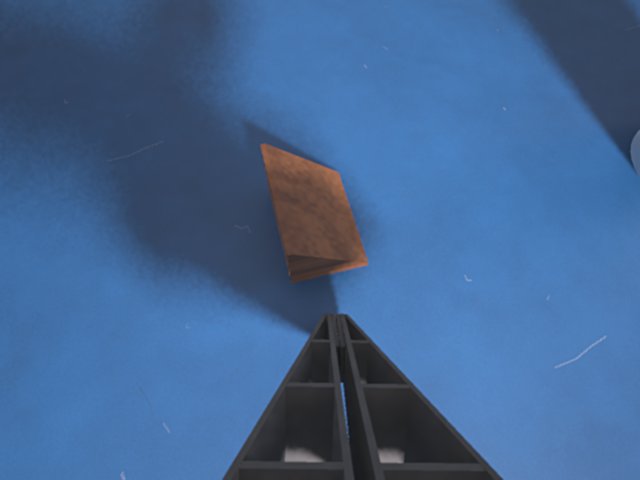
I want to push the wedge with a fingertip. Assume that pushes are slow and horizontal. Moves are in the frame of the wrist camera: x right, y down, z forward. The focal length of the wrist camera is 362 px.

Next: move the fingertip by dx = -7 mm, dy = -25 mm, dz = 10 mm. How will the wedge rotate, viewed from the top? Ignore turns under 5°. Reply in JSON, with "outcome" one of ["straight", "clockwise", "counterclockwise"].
{"outcome": "straight"}
